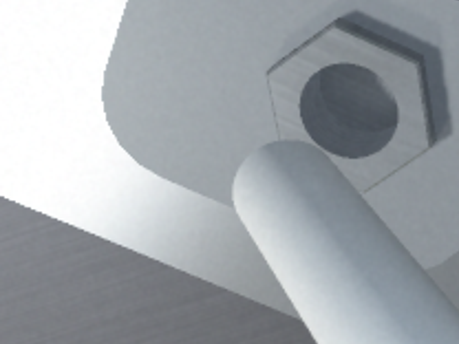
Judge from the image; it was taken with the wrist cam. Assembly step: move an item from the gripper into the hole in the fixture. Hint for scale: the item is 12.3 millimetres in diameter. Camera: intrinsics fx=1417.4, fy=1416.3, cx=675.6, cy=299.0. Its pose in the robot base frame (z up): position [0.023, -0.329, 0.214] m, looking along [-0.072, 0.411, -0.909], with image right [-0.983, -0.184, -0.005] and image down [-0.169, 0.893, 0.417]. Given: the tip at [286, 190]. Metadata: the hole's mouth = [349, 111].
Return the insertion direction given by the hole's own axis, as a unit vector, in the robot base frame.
[0.00, 0.00, -1.00]
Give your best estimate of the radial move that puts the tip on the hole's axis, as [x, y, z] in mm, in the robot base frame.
[-0.1, 0.7, 0.0]
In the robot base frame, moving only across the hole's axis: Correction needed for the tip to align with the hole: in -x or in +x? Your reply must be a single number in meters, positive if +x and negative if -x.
-0.0001
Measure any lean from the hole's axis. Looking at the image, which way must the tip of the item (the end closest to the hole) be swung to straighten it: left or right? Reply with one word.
right
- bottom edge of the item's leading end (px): [292, 238]
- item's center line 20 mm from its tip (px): [332, 252]
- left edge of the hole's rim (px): [299, 111]
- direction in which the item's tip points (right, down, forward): [-0.46, -0.39, 0.80]
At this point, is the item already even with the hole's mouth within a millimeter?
no
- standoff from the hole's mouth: 0.0332 m
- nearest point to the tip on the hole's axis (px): [287, 195]
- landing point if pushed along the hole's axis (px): [348, 106]
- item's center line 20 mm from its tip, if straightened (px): [237, 257]
